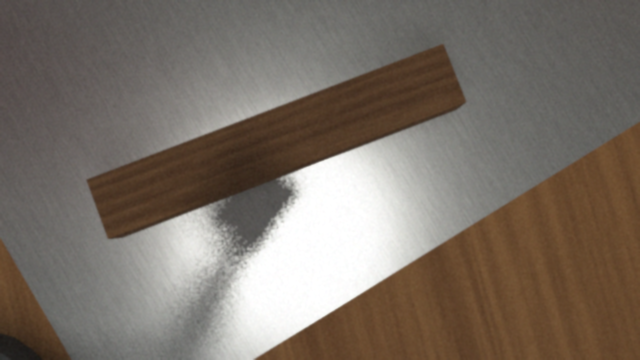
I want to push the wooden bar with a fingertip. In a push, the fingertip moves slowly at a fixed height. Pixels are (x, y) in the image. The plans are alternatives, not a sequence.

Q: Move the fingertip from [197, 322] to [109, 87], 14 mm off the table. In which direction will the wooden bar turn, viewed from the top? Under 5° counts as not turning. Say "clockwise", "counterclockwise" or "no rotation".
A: clockwise

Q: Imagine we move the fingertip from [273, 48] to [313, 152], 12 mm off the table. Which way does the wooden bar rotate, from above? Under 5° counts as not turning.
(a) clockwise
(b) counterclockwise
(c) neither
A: a

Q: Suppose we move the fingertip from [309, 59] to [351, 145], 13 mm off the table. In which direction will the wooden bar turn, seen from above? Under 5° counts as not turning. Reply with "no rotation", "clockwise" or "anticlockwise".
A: clockwise

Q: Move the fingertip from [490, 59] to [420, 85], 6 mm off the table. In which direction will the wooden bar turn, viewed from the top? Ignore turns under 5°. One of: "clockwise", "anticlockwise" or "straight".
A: straight

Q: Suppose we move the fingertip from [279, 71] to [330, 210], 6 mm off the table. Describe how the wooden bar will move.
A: It slides, and turns clockwise by about 40° (seen from above).

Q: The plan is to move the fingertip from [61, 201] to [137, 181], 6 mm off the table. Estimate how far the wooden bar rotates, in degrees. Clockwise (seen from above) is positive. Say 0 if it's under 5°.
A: 0

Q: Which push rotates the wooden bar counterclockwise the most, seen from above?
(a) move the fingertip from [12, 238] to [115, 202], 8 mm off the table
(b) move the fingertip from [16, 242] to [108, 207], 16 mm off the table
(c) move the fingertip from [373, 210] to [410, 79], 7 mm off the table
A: (c)

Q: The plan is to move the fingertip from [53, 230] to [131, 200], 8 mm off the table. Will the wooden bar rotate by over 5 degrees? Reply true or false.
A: false

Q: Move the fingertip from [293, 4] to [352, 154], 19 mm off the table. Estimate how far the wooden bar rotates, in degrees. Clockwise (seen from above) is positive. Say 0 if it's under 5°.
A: 25

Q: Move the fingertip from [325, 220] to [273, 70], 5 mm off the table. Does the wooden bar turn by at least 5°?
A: Yes.

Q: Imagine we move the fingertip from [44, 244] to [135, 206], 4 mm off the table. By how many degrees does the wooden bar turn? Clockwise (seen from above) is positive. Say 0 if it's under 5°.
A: 0

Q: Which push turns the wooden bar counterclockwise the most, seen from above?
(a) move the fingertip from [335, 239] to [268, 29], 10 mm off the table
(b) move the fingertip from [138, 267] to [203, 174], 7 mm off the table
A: (a)
